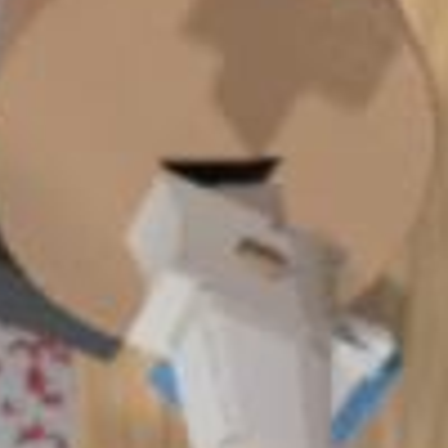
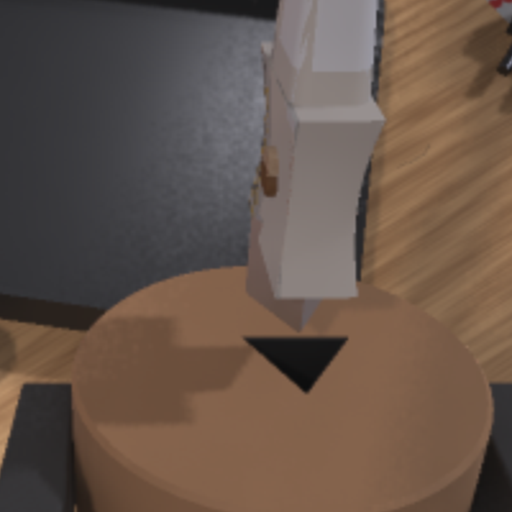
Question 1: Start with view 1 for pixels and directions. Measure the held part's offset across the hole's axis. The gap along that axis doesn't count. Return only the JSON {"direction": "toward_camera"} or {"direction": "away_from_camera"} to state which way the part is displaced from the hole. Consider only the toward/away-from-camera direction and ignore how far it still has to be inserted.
{"direction": "toward_camera"}

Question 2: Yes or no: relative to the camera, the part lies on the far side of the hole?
No

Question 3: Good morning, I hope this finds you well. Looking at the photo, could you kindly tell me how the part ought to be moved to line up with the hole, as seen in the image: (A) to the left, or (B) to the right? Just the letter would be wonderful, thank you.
A
